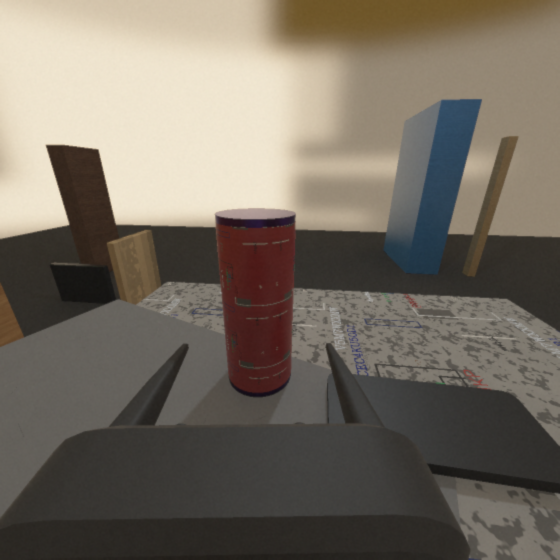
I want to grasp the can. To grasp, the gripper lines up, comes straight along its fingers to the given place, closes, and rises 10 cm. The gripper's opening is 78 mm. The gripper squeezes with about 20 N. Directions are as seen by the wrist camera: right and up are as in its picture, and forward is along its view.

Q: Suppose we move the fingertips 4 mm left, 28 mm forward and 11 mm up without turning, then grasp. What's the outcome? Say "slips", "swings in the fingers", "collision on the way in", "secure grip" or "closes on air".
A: slips
